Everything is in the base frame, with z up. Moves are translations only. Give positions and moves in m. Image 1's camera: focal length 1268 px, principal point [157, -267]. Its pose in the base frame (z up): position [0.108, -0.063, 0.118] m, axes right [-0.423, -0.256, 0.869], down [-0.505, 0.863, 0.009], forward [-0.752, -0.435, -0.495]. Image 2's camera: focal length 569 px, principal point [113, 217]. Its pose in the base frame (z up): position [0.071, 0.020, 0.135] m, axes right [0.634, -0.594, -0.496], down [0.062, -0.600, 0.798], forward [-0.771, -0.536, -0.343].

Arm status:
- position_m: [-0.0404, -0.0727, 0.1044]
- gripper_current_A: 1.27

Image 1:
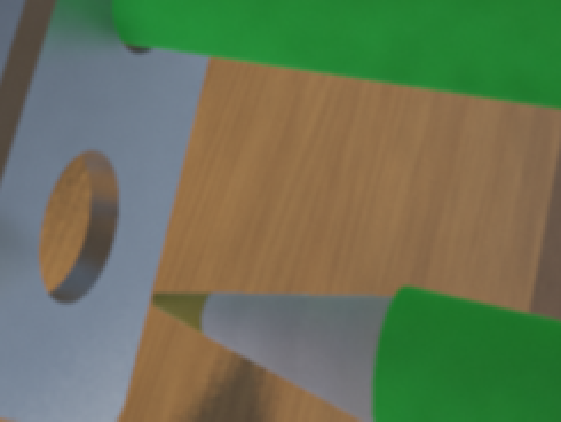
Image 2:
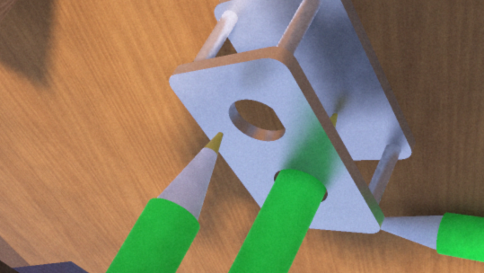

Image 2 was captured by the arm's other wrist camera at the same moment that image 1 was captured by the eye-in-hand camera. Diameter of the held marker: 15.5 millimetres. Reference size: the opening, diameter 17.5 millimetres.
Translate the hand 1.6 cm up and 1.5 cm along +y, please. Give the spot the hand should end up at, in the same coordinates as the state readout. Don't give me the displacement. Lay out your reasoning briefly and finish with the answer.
Now at [-0.0404, -0.0727, 0.1044]
Move by [0.0000, 0.0150, 0.0160]
x: -0.0404 + 0.0000 = -0.0404
y: -0.0727 + 0.0150 = -0.0577
z: 0.1044 + 0.0160 = 0.1204
=> [-0.0404, -0.0577, 0.1204]

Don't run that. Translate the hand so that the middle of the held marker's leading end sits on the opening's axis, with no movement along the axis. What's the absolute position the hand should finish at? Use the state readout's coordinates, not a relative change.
[-0.0359, -0.0782, 0.1044]
